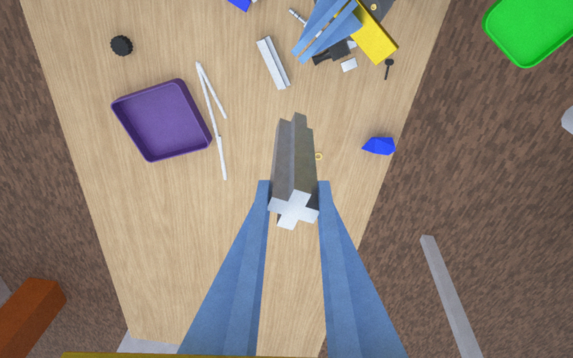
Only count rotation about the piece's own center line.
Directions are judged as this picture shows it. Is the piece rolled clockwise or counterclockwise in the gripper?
clockwise

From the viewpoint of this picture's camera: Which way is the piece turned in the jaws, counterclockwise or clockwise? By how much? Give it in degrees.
20 degrees clockwise
